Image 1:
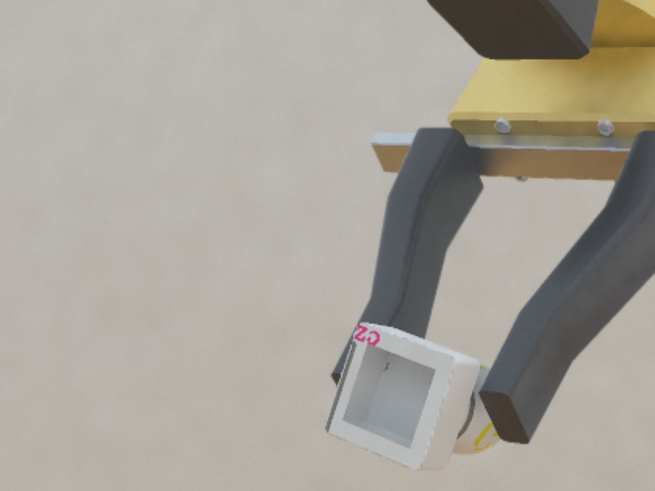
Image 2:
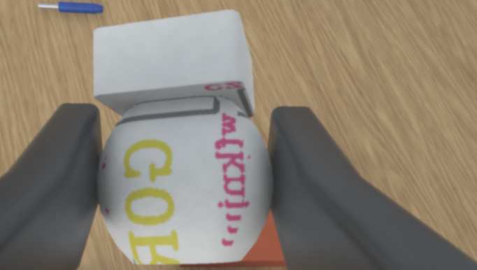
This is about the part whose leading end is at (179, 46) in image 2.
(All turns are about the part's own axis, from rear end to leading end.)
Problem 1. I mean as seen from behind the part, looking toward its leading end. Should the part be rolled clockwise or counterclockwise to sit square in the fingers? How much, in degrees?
Clockwise, 13 deg
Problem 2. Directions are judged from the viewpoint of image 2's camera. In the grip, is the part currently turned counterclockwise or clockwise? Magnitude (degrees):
Counterclockwise, 13 deg
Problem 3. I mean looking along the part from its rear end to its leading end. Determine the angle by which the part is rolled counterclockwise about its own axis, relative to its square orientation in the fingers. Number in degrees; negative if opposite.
13
